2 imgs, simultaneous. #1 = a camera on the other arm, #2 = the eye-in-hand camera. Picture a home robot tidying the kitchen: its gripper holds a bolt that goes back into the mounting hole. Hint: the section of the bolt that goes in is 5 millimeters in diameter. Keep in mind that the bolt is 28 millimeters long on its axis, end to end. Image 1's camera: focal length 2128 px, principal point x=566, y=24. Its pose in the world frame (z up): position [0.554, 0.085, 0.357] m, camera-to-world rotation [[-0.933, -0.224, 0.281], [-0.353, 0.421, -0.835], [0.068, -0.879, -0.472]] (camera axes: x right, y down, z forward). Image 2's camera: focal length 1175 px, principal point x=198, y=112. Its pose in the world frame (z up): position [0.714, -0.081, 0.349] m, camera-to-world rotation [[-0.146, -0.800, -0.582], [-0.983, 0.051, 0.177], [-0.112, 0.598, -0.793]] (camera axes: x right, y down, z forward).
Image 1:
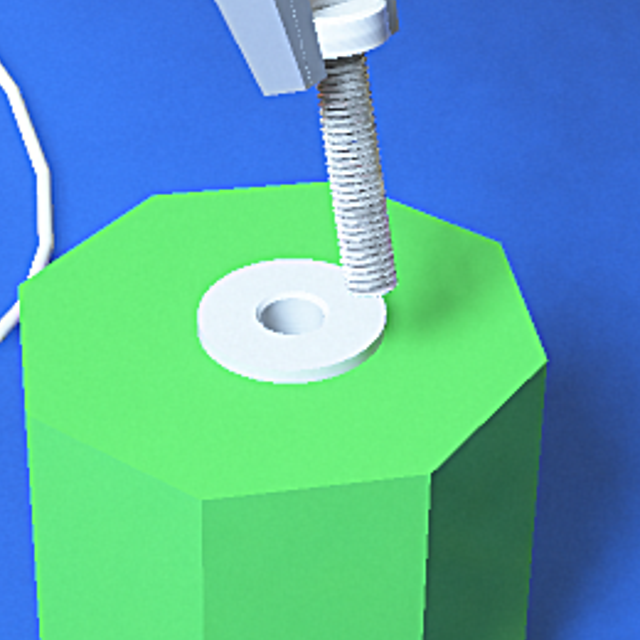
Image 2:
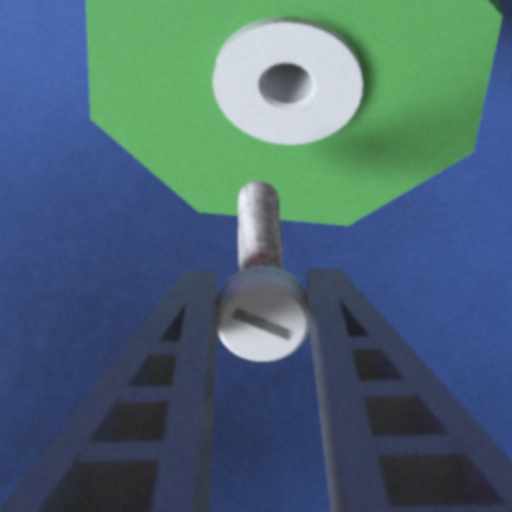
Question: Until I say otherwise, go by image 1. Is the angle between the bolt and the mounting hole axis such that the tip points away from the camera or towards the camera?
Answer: towards
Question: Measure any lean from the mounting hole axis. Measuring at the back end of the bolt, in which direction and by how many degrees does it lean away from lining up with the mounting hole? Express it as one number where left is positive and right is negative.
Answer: +9°
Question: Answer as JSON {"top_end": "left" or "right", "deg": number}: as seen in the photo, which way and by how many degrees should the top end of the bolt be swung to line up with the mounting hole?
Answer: {"top_end": "right", "deg": 9}
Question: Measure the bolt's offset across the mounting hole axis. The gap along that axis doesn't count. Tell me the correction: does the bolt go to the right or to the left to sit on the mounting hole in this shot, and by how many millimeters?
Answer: To the left, 7.4 millimeters
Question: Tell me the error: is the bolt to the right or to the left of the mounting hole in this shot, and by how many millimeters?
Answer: To the right, 7.4 millimeters
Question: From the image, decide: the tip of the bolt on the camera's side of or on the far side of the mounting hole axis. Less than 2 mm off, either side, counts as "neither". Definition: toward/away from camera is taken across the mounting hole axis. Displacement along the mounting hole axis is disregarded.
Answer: camera's side
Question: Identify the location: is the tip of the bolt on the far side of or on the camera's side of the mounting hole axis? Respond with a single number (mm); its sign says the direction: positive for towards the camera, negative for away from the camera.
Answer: 8.1
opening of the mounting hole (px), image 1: x=292, y=312
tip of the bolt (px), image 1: x=371, y=287
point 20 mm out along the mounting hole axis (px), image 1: x=294, y=137
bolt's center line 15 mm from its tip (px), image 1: x=350, y=136
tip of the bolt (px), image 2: x=258, y=197
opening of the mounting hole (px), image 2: x=287, y=85
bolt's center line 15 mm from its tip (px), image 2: x=260, y=260
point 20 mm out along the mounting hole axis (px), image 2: x=277, y=192
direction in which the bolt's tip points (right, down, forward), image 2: [0.03, -0.40, 0.92]
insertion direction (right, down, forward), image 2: [0.11, -0.60, 0.79]
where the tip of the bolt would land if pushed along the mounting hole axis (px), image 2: x=263, y=152
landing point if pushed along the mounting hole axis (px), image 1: x=369, y=363
